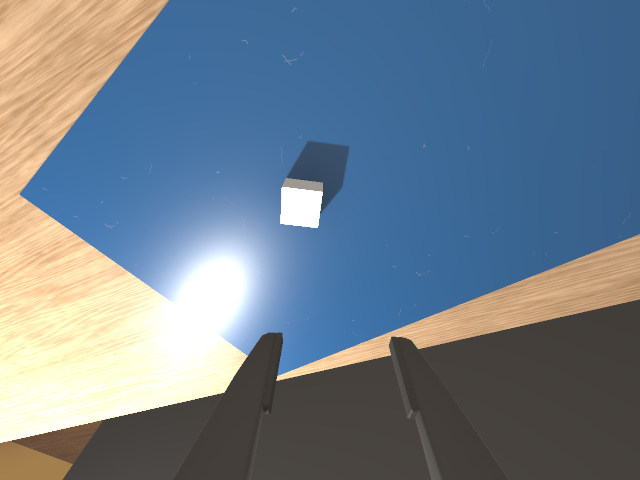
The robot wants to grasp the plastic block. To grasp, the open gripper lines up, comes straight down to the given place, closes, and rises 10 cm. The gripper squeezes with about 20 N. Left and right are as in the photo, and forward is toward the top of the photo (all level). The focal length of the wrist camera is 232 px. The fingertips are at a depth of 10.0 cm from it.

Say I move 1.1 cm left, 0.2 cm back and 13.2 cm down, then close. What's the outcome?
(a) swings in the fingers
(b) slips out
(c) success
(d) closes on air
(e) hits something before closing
e

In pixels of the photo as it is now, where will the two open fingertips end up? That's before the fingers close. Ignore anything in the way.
(292, 212) and (342, 214)
